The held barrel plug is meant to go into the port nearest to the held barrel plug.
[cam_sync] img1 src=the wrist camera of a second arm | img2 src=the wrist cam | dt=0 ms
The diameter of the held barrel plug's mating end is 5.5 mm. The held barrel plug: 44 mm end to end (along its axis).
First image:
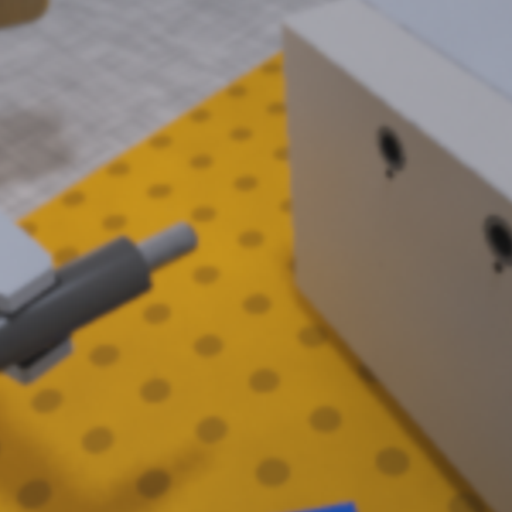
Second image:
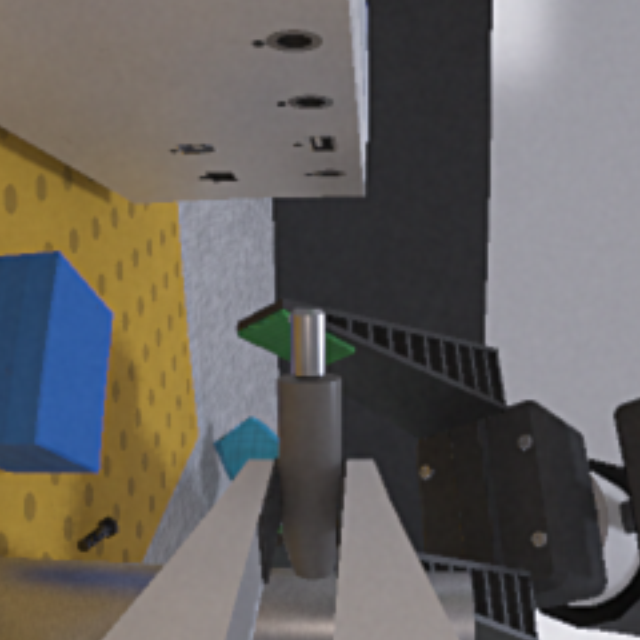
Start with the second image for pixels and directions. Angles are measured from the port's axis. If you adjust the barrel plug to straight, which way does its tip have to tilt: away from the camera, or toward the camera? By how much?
Away from the camera, 8.1 degrees
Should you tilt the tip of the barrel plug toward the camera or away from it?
away
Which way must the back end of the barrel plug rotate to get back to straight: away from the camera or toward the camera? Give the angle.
Toward the camera, 8.1°
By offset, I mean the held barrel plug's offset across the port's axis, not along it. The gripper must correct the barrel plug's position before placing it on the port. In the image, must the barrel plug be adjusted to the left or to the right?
To the left
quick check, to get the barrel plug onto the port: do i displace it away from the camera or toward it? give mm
toward the camera, 3.9 mm
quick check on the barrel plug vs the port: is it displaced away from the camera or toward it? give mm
away from the camera, 3.9 mm
